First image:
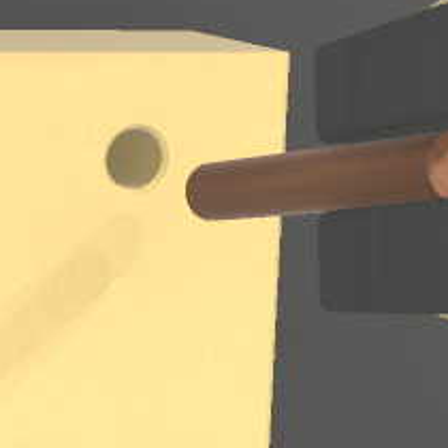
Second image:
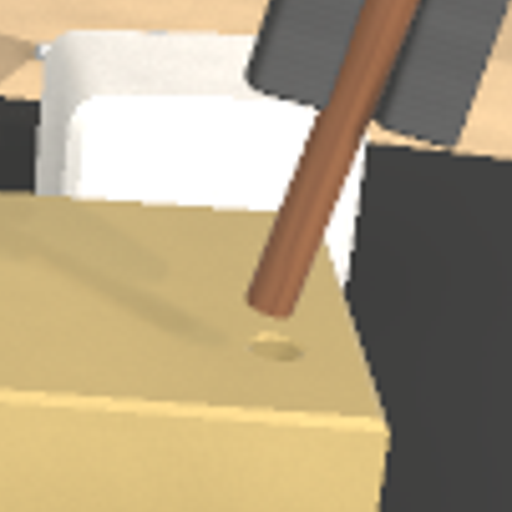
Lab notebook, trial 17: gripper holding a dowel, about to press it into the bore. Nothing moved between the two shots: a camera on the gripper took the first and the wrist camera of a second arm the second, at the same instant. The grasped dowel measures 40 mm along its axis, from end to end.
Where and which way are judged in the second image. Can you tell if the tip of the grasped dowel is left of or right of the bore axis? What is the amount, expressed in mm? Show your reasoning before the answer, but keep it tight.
Tip at (268, 305), bore at (276, 347)
Gap along the axis ≈ 7.3 mm
Pushed straight in, it lands at (261, 363)
Its miss has a component of 12.6 px left
Scale that way ≈ 8.89 px/mm
Offset = 12.6 / 8.89 = 1.4 mm
=> 1.4 mm left
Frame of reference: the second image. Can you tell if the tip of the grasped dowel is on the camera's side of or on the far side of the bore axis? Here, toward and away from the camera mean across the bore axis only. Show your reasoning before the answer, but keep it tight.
The second image: tip at (268, 305), bore at (276, 347)
The first image: tip at (211, 191), bore at (136, 159)
Let g be the gap along the axis, d the offset away from the second image's camera, and s the offset to the right in the second image
s ≈ -1.4 mm
In the second image it looks 4.6 mm out along the axis: 0.91 g + 0.42 d = 4.6
In the first image it looks 7.8 mm out along the axis: 0.45 g - 0.88 d - 0.18 s = 7.8
Solving: g = 7.3 mm, d = -4.8 mm
=> Camera's side
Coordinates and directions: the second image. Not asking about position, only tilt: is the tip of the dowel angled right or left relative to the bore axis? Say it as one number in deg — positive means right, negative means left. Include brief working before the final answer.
Tip at (268, 305)
30 mm back along its center line: (363, 67)
If it were straight, that would be at (300, 54)
The difference has a component of 63.8 px right
At about 9.59 px/mm, that's 63.8 / 9.59 = 6.7 mm
Its back end leans asin(6.7 / 30) = 13° that way, so its tip points left
=> -13
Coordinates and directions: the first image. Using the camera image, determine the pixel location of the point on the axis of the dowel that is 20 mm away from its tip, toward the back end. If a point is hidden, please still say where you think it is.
(321, 180)
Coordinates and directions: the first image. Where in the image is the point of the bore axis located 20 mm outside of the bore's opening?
(231, 194)
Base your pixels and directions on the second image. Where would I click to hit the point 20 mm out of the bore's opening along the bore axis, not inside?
(296, 188)
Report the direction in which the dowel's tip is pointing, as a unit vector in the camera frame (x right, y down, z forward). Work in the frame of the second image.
[-0.25, 0.88, 0.40]
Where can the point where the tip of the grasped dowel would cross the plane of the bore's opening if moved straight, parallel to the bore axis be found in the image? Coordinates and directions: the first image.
(177, 179)
